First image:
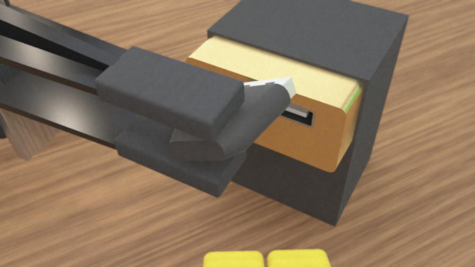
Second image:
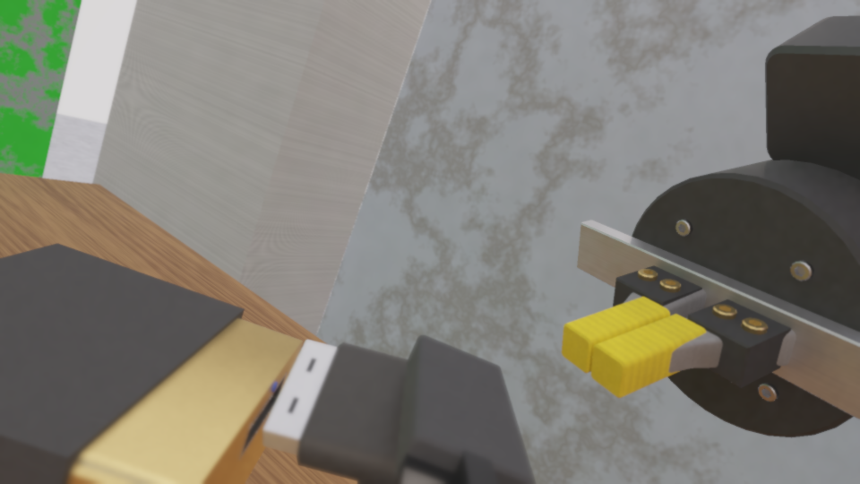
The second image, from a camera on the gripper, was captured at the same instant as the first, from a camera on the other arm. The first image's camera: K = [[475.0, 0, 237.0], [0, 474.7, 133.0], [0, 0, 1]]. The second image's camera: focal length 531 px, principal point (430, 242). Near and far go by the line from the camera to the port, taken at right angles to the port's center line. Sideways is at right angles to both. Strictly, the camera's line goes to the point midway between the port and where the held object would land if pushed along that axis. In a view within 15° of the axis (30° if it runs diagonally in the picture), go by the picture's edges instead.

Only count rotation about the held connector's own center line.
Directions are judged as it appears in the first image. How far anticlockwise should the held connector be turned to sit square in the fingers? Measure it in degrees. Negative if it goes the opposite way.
-28
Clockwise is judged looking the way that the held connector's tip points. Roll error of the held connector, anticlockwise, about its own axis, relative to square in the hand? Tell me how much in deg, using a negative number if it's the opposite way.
28
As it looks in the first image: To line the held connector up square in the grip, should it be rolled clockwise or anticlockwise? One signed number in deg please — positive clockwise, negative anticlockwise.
28
